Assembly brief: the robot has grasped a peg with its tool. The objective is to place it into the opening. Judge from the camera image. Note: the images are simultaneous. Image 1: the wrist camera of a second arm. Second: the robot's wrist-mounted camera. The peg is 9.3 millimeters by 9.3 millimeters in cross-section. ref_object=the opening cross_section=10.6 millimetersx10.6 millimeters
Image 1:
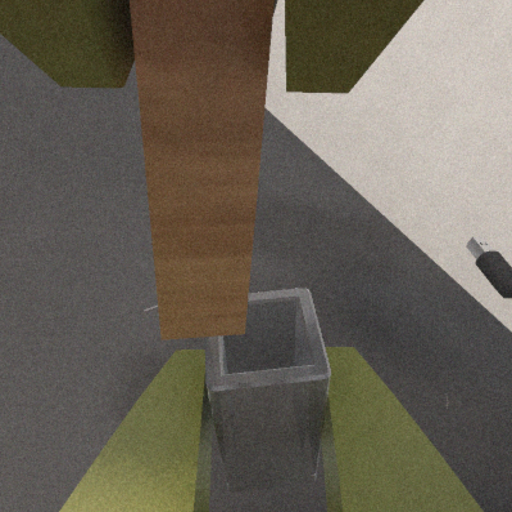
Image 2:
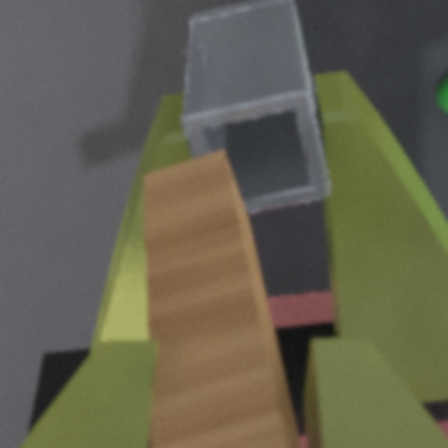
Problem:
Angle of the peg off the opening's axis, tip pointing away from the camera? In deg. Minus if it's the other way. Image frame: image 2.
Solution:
4
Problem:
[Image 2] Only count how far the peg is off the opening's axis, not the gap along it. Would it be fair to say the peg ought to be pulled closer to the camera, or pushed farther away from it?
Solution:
pulled
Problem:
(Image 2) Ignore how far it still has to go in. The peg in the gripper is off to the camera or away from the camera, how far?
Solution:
Away from the camera, 1.4 mm.
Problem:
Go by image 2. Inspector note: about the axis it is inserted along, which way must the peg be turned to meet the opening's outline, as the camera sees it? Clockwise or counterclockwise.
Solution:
clockwise
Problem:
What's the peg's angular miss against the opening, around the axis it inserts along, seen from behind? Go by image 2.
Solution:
3 degrees counterclockwise
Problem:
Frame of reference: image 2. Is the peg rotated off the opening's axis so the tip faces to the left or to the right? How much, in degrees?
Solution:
left, 6°
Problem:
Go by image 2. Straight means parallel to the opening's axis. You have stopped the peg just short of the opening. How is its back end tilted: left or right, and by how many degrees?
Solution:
Right, 6°
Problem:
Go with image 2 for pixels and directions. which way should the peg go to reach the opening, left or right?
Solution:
right
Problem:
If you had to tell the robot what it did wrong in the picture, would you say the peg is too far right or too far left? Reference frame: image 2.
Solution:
I'd say it's too far left.
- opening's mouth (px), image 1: (262, 332)
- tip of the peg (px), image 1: (200, 307)
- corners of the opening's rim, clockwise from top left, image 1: (218, 306), (296, 298), (311, 363), (223, 372)
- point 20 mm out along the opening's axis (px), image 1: (257, 204)
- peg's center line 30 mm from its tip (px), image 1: (198, 30)
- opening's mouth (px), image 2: (258, 159)
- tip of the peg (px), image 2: (196, 196)
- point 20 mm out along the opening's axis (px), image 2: (264, 267)
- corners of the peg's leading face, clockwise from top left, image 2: (143, 175), (223, 149), (247, 217), (171, 241)
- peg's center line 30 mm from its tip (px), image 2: (221, 380)
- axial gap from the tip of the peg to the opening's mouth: 5.7 mm
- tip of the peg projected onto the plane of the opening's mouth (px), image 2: (198, 169)
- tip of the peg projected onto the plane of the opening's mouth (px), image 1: (205, 336)
